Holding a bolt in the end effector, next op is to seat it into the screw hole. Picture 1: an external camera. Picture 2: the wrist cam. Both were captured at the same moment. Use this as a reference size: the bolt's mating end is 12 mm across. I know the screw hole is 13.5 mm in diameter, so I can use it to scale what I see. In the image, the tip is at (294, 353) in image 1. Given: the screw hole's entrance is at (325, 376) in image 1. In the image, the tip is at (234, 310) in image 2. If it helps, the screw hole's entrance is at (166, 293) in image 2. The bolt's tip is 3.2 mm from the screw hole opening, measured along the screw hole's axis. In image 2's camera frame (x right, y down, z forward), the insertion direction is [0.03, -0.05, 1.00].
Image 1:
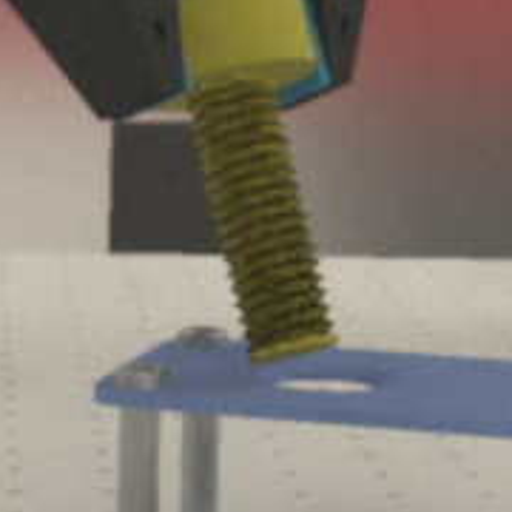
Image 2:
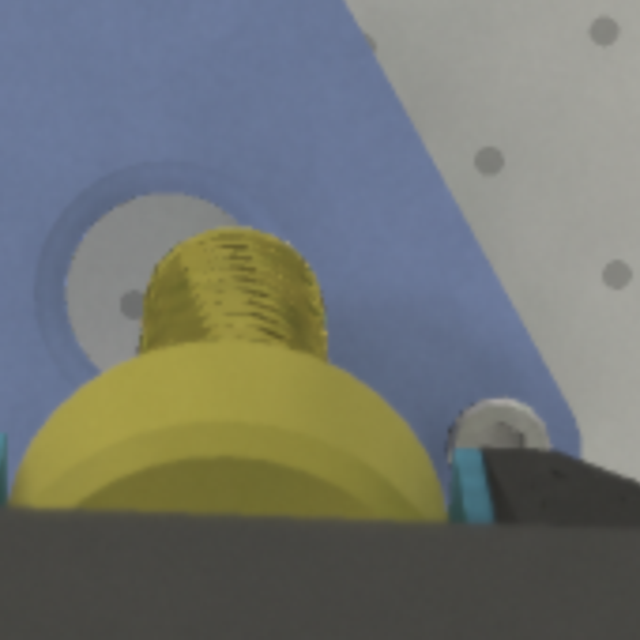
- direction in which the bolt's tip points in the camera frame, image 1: [0.23, 0.94, -0.27]

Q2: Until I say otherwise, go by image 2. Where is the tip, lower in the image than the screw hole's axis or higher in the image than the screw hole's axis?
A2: lower
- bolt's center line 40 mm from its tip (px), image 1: (216, 41)
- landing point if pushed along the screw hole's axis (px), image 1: (293, 379)

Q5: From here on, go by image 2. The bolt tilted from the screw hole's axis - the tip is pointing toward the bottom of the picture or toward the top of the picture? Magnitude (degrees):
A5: up, 22°

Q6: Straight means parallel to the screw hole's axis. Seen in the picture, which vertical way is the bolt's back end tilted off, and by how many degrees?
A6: Down, 22°

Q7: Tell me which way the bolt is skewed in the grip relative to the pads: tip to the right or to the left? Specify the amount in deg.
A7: 0°
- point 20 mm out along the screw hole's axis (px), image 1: (329, 213)
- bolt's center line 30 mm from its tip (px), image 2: (227, 512)
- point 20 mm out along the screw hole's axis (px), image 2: (158, 284)
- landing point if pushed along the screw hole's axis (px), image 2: (234, 311)

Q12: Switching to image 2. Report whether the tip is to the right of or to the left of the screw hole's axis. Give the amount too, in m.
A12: right, 0.0045 m

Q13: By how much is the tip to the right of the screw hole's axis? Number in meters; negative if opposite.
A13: 0.0045

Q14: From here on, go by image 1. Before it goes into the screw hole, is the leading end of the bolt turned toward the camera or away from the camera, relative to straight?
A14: toward
